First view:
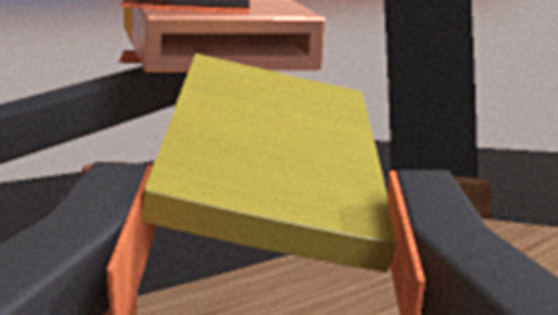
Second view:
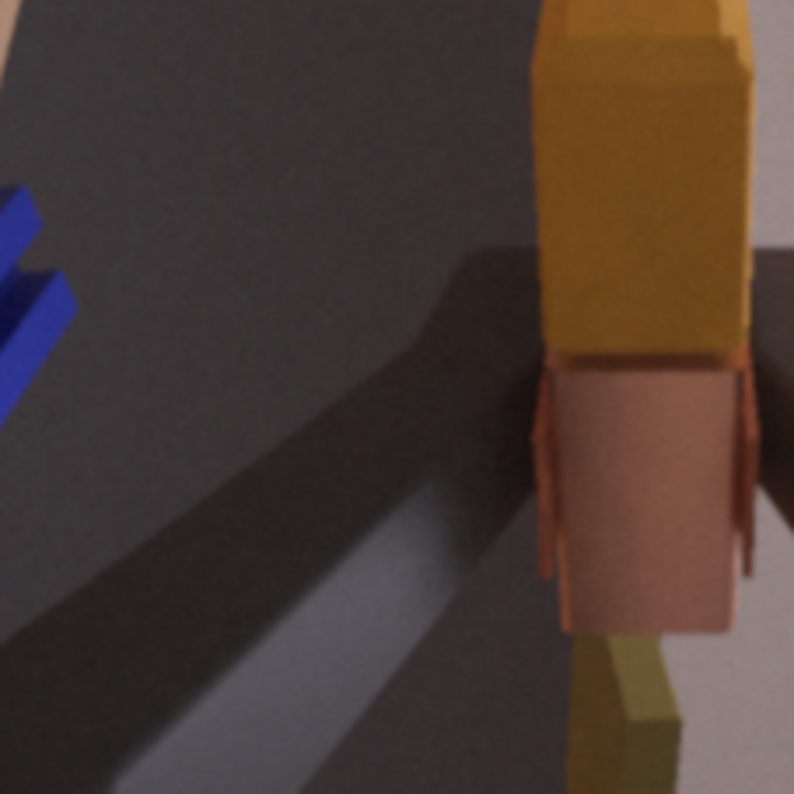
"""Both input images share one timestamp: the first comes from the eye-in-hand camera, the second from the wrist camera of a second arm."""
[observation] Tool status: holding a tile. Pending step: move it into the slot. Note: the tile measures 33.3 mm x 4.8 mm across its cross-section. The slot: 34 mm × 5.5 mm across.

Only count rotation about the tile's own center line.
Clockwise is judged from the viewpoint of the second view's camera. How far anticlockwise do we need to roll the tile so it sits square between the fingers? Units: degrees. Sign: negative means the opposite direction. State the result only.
-11.8

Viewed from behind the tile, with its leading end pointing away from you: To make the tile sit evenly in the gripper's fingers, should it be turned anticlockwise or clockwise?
anticlockwise
